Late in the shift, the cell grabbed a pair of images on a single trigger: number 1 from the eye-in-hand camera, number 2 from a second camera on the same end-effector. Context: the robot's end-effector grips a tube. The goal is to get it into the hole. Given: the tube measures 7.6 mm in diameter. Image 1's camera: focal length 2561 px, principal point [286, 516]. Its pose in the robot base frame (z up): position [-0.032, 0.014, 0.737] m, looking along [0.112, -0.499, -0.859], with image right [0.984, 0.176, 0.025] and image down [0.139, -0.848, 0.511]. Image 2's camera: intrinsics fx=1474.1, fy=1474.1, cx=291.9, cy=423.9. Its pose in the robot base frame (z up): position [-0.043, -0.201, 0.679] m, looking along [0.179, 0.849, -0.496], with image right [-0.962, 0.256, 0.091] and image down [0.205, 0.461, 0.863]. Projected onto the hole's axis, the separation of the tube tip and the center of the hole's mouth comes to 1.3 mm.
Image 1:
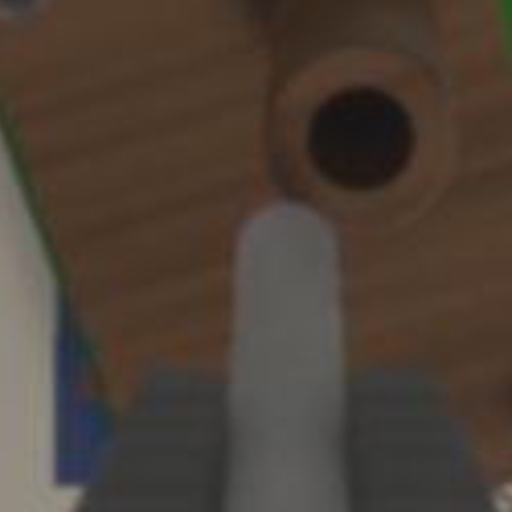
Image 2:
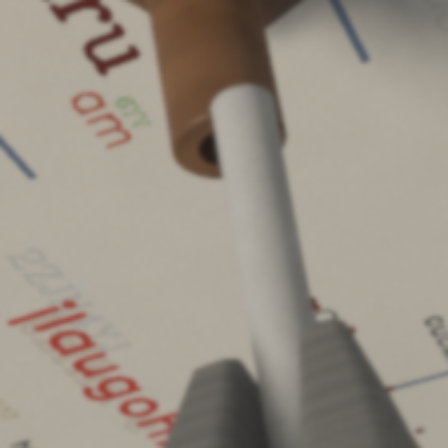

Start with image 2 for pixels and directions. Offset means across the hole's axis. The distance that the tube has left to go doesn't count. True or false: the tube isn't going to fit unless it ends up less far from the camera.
False
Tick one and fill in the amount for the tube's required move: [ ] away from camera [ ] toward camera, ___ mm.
Away from camera, 9.8 mm
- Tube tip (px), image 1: [286, 250]
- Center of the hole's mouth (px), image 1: [360, 139]
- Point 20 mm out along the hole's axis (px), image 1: [365, 221]
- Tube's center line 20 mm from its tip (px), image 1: [286, 341]
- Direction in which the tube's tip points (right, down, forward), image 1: [0.00, -0.41, 0.91]
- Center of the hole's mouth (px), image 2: [230, 146]
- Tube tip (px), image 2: [242, 105]
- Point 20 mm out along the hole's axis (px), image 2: [254, 280]
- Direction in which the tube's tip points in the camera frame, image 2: [-0.16, -0.90, 0.41]
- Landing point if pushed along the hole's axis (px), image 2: [240, 96]
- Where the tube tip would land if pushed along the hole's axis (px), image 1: [286, 244]
